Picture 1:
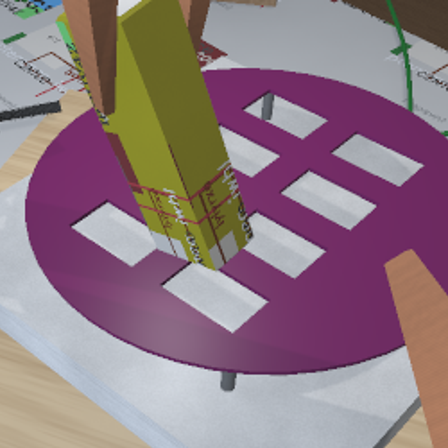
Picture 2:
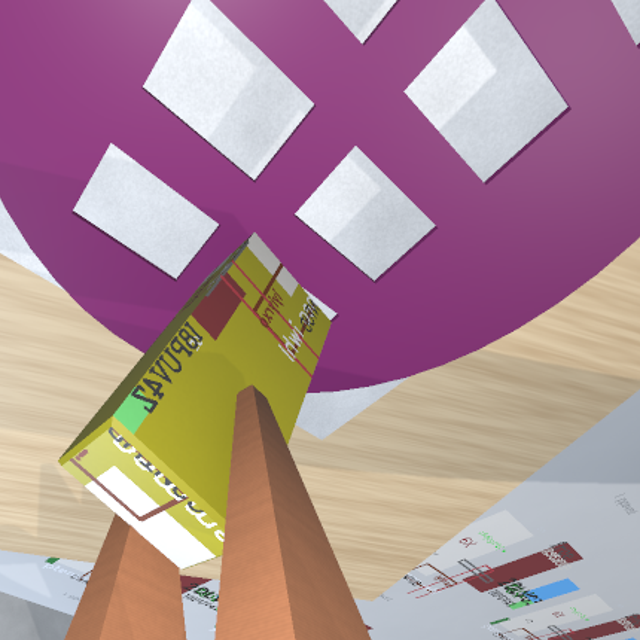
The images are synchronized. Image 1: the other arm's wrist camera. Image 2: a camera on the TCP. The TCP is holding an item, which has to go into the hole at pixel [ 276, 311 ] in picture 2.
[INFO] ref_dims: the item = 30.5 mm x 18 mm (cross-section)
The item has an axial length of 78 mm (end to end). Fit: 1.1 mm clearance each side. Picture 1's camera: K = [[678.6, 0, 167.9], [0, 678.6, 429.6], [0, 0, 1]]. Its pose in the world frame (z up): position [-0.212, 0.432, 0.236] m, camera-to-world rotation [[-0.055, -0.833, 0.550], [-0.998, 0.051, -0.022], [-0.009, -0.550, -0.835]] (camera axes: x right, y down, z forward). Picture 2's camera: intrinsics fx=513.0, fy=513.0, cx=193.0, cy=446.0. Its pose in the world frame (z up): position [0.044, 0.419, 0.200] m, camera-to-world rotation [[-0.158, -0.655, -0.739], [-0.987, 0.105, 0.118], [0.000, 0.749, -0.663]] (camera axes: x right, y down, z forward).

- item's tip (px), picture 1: [205, 245]
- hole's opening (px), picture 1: [214, 292]
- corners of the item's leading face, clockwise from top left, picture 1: [162, 250], [194, 222], [250, 240], [217, 271]
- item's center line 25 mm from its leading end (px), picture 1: [180, 180]
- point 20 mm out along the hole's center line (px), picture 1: [217, 246]
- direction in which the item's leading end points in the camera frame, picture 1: [0.35, 0.62, 0.71]
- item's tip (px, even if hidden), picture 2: [269, 297]
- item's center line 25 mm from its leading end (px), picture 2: [242, 344]
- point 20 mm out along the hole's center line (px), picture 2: [284, 353]
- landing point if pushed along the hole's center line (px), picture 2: [265, 277]
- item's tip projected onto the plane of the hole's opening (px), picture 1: [204, 268]
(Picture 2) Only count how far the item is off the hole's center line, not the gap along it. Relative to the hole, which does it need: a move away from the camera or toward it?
away
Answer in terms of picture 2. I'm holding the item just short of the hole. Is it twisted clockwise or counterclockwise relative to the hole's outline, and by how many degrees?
Clockwise, 4 degrees.
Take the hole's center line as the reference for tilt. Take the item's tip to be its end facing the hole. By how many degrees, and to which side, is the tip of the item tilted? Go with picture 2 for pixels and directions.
18° to the right
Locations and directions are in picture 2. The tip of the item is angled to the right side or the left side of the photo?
It is angled to the right side.
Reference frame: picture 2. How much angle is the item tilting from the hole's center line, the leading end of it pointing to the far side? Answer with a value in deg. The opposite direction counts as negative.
+11
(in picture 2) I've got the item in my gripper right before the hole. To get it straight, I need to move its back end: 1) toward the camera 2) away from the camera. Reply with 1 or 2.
2
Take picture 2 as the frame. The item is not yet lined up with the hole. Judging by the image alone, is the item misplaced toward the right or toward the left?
Toward the left
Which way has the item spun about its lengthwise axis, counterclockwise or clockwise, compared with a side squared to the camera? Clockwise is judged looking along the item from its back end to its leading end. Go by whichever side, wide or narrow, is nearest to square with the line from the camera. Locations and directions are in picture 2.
clockwise
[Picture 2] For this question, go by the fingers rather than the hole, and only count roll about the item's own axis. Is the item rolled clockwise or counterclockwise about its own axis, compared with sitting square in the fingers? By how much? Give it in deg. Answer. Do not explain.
6 degrees counterclockwise
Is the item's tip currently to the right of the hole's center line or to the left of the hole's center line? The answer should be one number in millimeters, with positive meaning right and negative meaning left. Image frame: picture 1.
-4.0
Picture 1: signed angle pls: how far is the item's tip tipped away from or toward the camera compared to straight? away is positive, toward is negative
-6°
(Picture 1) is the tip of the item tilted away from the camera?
no
